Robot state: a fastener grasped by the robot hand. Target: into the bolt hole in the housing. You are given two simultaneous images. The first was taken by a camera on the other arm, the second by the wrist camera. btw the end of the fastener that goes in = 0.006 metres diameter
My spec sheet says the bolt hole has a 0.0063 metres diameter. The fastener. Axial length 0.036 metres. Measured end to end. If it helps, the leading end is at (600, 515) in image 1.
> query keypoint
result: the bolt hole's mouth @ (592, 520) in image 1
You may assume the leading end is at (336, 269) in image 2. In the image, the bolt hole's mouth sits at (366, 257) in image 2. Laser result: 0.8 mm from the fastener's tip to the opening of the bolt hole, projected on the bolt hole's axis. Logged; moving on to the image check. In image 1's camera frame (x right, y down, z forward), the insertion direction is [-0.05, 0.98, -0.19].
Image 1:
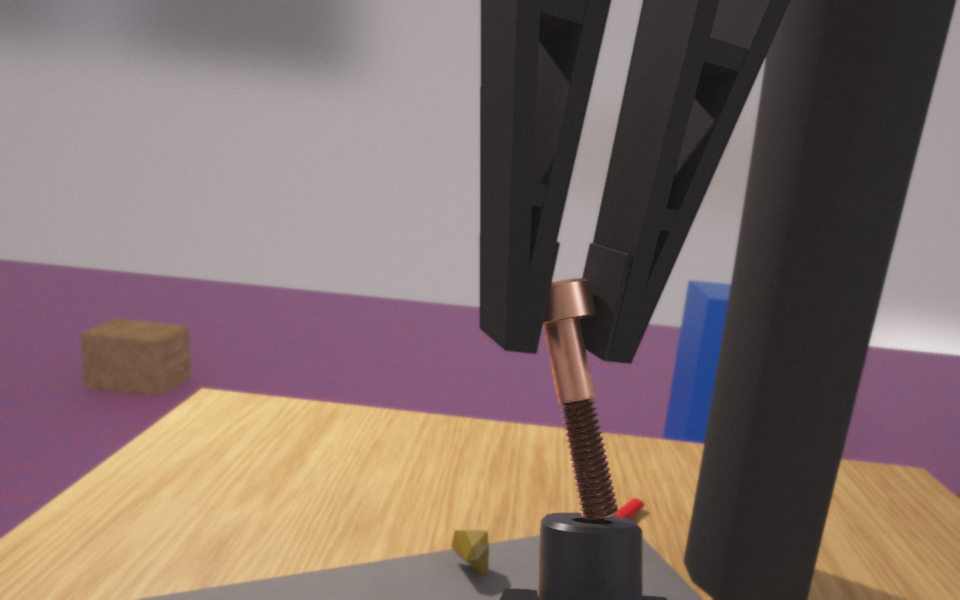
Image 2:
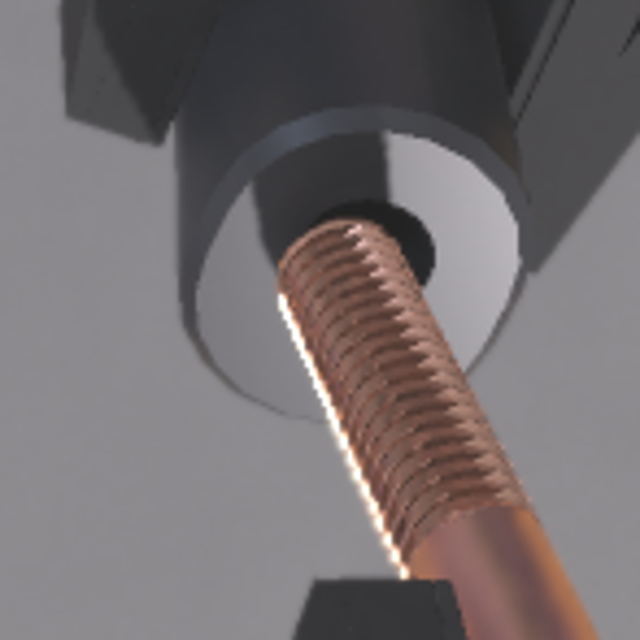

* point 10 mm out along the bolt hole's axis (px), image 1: (593, 454)
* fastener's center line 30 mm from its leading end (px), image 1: (561, 324)
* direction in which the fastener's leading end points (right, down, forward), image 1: [0.18, 0.98, -0.11]
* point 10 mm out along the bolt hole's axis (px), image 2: (384, 411)
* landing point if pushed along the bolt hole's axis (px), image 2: (334, 257)
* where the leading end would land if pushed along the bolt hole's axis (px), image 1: (600, 520)
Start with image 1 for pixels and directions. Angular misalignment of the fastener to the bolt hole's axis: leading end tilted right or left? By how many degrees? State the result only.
right, 12.4°
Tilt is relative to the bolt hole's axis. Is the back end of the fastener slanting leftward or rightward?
It slants leftward.
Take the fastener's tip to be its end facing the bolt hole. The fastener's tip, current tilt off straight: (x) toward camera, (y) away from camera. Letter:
y
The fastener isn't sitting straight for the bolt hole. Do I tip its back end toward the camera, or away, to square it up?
Away
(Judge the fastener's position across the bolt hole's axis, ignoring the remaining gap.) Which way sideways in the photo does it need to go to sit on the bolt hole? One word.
left
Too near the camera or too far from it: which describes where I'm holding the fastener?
Too far from it.
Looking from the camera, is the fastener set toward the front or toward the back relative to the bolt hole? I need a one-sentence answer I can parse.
It is set toward the back.
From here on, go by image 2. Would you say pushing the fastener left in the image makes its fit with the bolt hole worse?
Yes
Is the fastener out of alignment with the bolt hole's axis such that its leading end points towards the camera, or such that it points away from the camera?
towards
